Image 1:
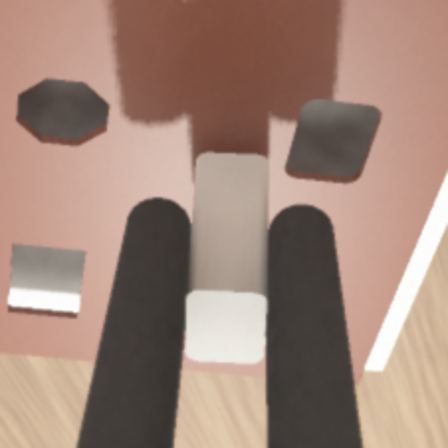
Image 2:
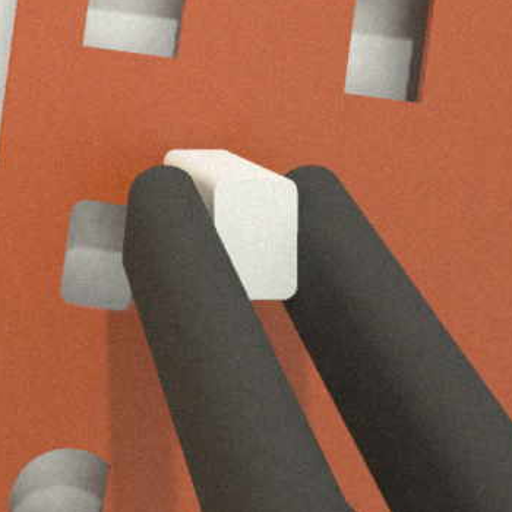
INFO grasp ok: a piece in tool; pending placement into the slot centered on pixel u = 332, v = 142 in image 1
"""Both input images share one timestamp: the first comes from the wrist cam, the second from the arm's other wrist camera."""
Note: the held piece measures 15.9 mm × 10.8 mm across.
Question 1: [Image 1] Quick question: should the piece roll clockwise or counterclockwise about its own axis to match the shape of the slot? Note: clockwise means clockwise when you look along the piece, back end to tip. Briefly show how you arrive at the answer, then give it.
Across its tip, its midline runs from [195, 188] to [267, 192]
Matched to the slot, that would run from [196, 185] to [266, 195]
So it's rolled about 8° counterclockwise
=> Clockwise

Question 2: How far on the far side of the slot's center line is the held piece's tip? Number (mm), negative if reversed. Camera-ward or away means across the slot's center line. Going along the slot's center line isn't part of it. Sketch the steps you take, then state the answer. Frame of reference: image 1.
Image 1: tip at [231, 190], slot at [332, 142]
Image 2: tip at [198, 200], slot at [103, 256]
Let g be the gap along the axis, d the offset away from image 1's camera, and s the offset to the right in image 1
s ≈ -15.3 mm
In image 1 it looks 5.8 mm out along the axis: 0.72 g + 0.69 d + 0.04 s = 5.8
In image 2 it looks 1.1 mm out along the axis: 0.27 g - 0.84 d - 0.47 s = 1.1
Solving: g = 1.5 mm, d = 7.7 mm
=> 7.7

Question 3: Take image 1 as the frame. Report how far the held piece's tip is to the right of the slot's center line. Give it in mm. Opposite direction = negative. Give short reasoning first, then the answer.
Tip at [231, 190], slot at [332, 142]
Gap along the axis ≈ 1.5 mm
Pushed straight in, it lands at [231, 183]
Its miss has a component of 102.6 px left
Scale that way ≈ 6.71 px/mm
Offset = 102.6 / 6.71 = 15.3 mm
=> -15.3

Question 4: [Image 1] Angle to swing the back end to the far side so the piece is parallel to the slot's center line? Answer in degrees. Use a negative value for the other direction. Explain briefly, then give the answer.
Tip at [231, 190]
20 mm back along its center line: [227, 295]
If it were straight, that would be at [233, 298]
The difference has a component of 2.2 px to the near side
At about 4.37 px/mm, that's 2.2 / 4.37 = 0.5 mm
Its back end leans asin(0.5 / 20) = 1° that way, so its tip points to the far side
=> 1

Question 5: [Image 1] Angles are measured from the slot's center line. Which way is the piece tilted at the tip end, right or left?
Right

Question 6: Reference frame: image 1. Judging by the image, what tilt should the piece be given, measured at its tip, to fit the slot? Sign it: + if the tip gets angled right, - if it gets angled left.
-2°
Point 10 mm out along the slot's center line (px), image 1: [336, 194]
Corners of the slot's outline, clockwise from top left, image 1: [304, 97], [385, 106], [358, 185], [281, 177]
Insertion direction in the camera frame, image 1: [0.02, -0.70, 0.71]
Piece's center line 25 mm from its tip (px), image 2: [254, 238]
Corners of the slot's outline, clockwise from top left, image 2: [72, 197], [147, 208], [133, 315], [58, 304]
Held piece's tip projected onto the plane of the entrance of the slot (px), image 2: [196, 199]
